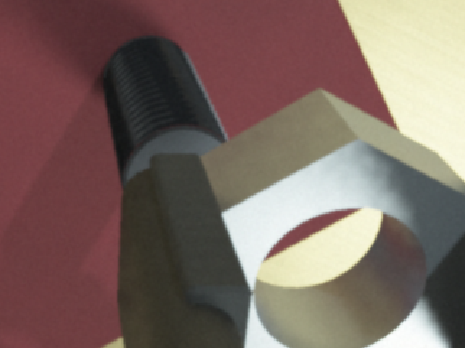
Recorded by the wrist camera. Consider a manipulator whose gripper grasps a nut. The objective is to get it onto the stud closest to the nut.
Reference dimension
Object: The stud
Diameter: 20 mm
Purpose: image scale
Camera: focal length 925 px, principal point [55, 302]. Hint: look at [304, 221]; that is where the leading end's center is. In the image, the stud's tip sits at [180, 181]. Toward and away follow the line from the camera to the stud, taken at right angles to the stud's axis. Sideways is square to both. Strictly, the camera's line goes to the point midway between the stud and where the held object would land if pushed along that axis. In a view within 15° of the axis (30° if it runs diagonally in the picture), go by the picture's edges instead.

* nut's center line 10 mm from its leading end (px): [324, 257]
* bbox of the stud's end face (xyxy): [127, 130, 235, 230]
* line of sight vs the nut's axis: 31°
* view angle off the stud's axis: 26°
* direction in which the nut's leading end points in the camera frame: [-0.01, -0.52, 0.85]
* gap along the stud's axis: 30.8 mm
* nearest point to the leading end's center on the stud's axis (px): [210, 273]
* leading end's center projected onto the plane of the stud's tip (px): [257, 136]
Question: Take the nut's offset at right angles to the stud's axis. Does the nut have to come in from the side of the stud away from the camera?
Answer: No
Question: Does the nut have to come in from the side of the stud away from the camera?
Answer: No
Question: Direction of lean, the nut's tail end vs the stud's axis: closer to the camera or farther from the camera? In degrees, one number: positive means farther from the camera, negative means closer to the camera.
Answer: 0
